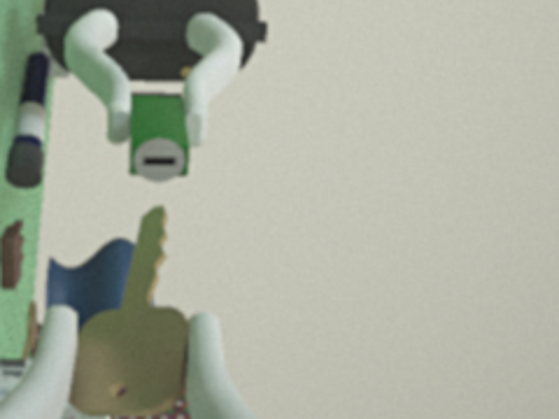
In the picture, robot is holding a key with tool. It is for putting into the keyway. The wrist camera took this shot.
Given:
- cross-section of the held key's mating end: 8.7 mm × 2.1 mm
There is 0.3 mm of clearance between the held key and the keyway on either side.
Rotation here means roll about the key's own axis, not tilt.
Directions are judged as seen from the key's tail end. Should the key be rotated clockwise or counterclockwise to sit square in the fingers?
clockwise
